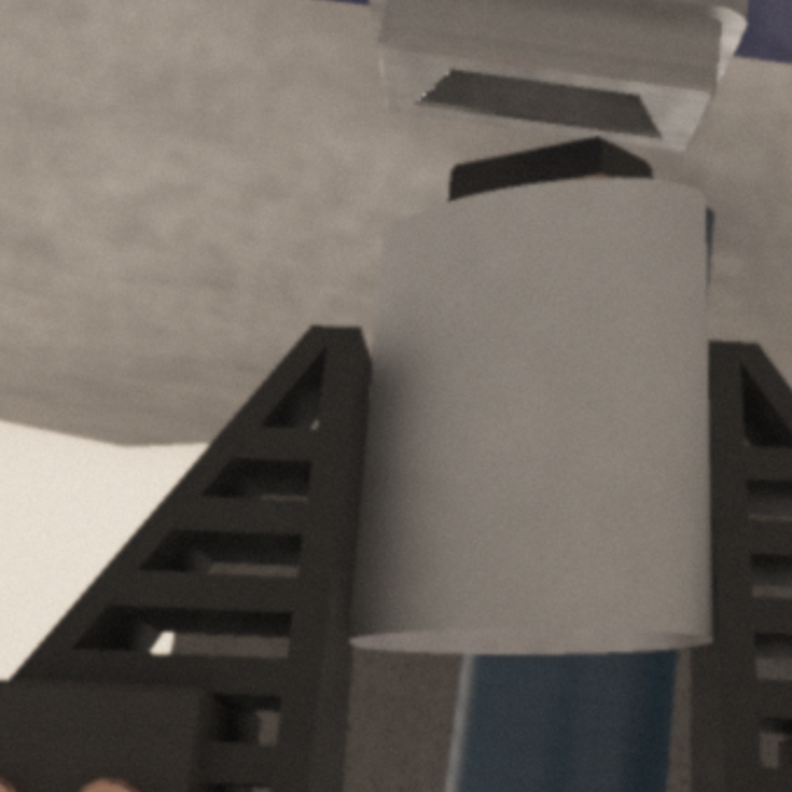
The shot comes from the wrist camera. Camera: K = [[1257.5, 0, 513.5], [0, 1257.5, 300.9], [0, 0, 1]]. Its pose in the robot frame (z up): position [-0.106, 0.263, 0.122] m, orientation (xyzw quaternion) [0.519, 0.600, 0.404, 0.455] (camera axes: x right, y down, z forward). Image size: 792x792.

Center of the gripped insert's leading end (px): (538, 164)
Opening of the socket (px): (541, 102)
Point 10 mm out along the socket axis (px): (528, 206)
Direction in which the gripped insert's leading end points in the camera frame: [0.04, -0.92, 0.38]
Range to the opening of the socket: 11.5 cm
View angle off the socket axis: 66 degrees
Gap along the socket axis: 0.6 cm
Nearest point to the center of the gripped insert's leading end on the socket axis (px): (533, 168)
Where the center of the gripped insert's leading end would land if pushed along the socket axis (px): (546, 98)

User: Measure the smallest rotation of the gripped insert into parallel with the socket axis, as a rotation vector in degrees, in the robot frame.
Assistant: [4, 7, 0]

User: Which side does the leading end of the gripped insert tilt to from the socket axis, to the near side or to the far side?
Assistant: Far side

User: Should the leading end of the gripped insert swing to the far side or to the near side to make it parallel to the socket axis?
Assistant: Near side

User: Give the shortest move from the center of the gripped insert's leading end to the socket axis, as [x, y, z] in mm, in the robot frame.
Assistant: [1.2, -0.4, 0.0]

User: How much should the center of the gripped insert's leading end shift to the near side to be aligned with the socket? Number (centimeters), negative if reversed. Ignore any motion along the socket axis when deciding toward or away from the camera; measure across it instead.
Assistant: -0.1

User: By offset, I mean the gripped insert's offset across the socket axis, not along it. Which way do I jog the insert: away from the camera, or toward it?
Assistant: away

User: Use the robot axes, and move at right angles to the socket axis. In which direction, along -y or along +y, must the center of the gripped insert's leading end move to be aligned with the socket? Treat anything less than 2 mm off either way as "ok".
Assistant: ok

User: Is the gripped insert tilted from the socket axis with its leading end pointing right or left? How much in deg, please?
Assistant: Left, 5 degrees

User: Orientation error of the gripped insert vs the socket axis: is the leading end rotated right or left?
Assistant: Left

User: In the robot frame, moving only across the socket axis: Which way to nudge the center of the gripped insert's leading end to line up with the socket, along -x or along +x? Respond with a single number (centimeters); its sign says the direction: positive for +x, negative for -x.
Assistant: 0.1

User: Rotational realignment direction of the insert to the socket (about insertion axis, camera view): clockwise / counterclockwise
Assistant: clockwise

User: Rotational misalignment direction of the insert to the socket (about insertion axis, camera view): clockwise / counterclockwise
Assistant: counterclockwise
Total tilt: 9 degrees
